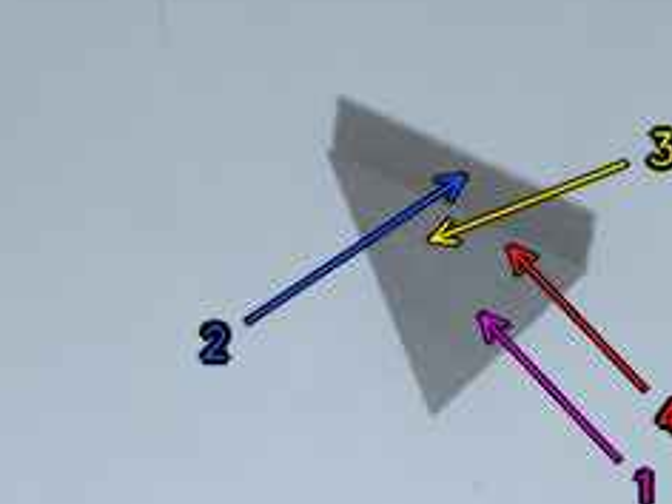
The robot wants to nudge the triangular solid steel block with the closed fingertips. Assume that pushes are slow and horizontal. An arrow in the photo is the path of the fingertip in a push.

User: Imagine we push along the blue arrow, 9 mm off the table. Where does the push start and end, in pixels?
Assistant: From (248, 321) to (462, 177)

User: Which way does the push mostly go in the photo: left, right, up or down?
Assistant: right

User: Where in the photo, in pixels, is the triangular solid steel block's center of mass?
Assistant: (449, 279)

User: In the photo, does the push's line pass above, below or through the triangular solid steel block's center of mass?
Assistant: Above it

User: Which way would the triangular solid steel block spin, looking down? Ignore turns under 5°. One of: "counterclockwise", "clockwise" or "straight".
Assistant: clockwise
